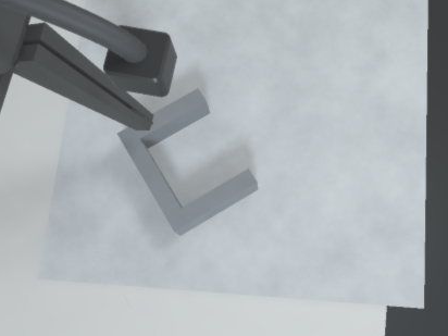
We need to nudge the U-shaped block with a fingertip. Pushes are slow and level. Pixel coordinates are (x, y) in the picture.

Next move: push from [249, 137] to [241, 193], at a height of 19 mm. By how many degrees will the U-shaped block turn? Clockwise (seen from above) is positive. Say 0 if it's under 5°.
17
